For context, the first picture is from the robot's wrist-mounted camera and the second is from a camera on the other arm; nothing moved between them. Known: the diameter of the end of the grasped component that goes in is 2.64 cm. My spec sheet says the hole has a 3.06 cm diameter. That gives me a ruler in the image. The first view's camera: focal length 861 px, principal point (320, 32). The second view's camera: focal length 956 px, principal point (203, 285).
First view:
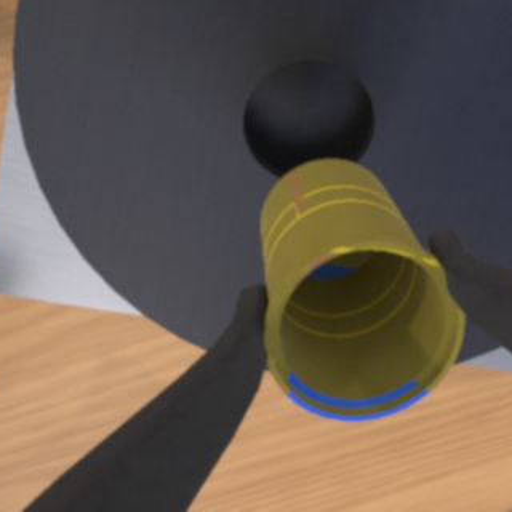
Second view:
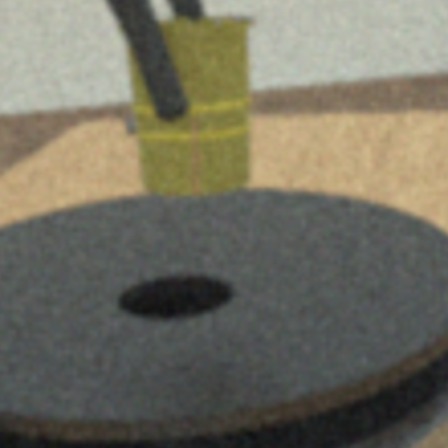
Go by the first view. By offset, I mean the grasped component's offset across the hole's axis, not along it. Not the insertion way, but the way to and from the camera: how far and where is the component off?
8.6 mm too far from the camera
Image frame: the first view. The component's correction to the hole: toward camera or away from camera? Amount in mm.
Toward camera, 8.6 mm.
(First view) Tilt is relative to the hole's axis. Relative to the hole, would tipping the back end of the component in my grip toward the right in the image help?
No
